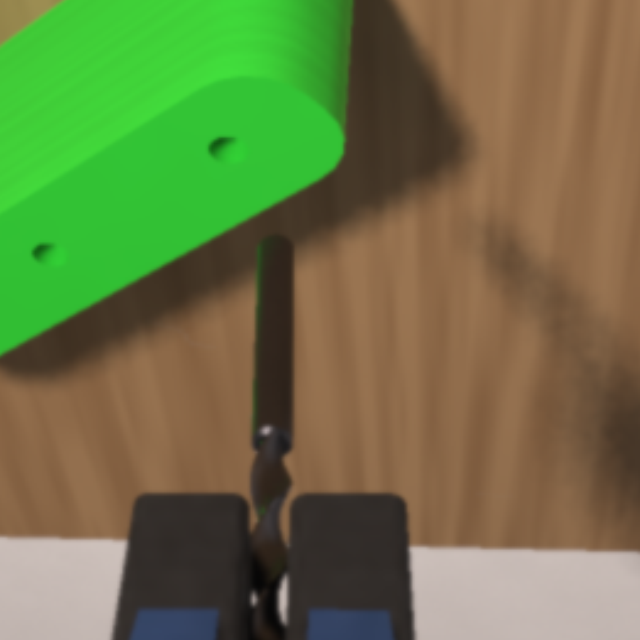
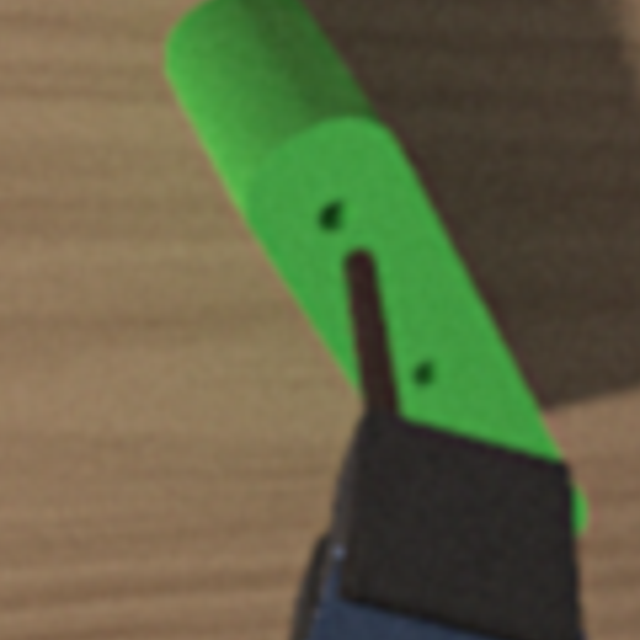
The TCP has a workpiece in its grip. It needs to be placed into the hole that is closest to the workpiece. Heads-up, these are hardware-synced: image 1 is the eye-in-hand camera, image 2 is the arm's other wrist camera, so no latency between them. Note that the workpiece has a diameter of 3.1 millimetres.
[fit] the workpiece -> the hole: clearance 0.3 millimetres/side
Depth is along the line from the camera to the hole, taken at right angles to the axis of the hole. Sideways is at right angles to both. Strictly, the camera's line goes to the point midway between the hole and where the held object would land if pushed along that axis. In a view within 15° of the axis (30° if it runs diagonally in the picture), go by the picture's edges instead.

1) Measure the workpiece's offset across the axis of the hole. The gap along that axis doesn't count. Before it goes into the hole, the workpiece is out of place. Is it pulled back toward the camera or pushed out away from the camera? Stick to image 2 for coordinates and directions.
Pulled back
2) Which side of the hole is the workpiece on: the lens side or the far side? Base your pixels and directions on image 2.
the lens side
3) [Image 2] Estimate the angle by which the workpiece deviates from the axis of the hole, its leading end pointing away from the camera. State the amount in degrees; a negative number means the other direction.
15
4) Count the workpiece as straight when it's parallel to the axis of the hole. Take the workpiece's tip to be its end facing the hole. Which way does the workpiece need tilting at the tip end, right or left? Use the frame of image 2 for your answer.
Left
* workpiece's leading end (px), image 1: (276, 248)
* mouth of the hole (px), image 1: (228, 150)
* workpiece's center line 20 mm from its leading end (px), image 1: (273, 399)
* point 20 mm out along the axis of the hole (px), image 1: (209, 331)
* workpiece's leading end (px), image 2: (358, 260)
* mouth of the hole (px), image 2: (335, 216)
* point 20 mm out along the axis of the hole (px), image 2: (416, 349)
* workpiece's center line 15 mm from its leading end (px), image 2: (374, 356)
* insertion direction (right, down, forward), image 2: [-0.38, -0.65, 0.66]
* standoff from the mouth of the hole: 14.9 mm
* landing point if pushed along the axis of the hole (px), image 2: (299, 162)
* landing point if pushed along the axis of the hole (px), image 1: (287, 112)
